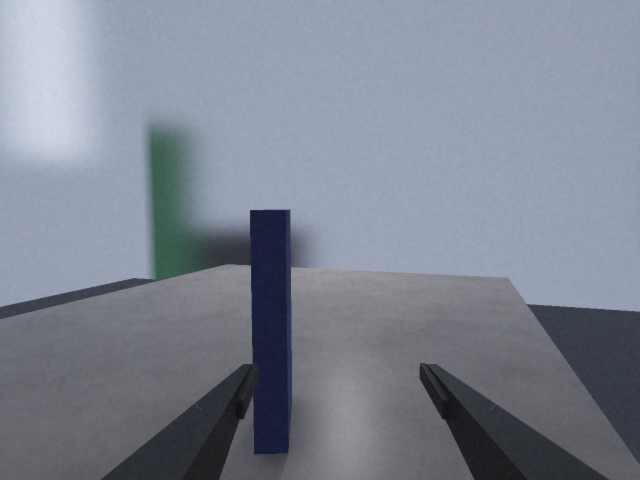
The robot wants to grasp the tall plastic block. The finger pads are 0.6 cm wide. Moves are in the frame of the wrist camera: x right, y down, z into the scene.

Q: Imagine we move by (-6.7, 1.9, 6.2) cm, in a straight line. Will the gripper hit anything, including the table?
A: Yes.

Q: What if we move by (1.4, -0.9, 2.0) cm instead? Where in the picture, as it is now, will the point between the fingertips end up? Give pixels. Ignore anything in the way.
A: (369, 334)
